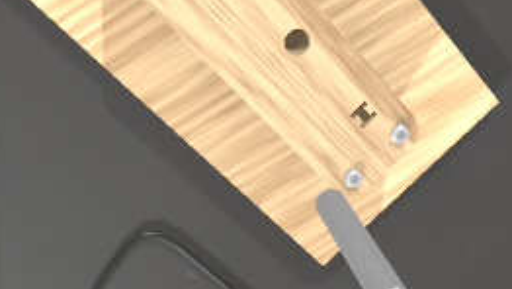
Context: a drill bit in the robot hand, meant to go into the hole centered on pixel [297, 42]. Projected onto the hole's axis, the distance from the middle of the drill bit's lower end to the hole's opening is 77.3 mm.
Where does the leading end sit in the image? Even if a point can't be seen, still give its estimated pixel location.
(329, 201)

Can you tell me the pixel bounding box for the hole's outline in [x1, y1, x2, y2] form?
[284, 28, 310, 55]

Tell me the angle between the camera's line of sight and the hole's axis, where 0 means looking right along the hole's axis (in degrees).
21

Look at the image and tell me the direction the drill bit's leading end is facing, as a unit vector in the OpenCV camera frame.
[-0.26, -0.57, 0.78]

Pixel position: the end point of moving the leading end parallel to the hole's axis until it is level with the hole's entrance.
(239, 58)

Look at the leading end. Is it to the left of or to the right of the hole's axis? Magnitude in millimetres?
13.7 mm left

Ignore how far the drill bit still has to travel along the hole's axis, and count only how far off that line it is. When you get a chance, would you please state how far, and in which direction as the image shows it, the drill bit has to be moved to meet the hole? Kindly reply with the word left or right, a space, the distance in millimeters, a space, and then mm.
right 13.7 mm

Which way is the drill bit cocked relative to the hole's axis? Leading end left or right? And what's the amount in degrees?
0°

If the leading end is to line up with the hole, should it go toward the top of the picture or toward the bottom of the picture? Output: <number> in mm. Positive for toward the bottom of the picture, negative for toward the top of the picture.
-2.6

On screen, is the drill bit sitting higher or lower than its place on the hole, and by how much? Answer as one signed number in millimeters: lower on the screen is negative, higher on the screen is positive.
-2.6 mm
